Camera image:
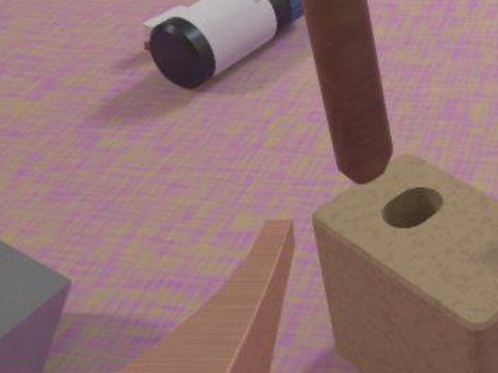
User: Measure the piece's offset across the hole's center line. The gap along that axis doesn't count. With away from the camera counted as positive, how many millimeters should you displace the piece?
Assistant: 15.7 mm
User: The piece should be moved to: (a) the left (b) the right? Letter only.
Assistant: b
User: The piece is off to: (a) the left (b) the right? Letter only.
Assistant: a
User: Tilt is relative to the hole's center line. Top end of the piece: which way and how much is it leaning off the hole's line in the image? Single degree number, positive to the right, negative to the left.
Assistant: -3°
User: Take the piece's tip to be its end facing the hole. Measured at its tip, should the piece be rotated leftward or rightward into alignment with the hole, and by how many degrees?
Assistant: Leftward, 3°
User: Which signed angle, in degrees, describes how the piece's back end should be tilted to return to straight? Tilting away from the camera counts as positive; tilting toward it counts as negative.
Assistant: -3°
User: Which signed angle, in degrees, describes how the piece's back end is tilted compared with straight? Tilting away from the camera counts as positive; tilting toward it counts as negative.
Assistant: +3°
